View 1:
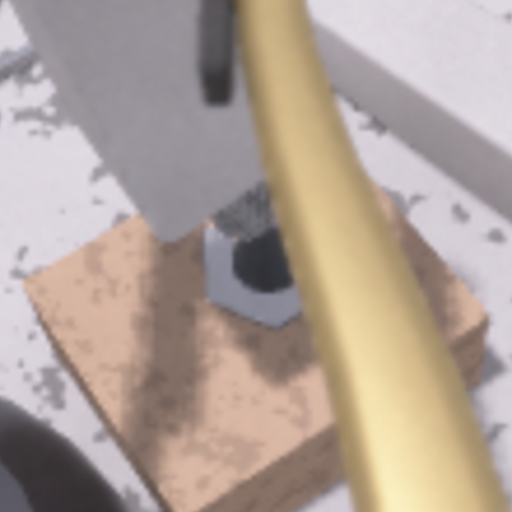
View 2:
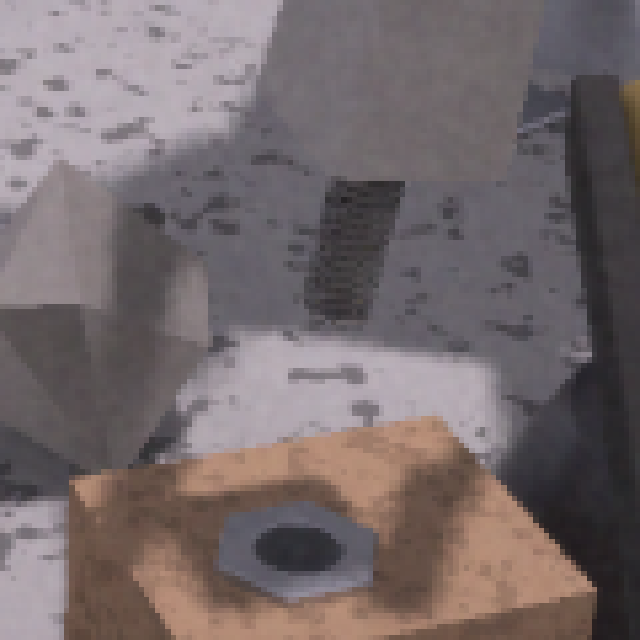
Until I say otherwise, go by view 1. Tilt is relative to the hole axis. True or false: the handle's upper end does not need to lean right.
false

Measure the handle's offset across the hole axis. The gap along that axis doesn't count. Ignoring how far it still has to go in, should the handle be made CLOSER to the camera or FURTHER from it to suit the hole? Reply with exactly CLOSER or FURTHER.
FURTHER

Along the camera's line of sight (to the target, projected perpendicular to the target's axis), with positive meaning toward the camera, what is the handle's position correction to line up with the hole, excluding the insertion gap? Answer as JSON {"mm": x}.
{"mm": -6.5}

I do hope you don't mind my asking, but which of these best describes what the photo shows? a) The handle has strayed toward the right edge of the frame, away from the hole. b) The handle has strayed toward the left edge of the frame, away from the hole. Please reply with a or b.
b

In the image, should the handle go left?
No
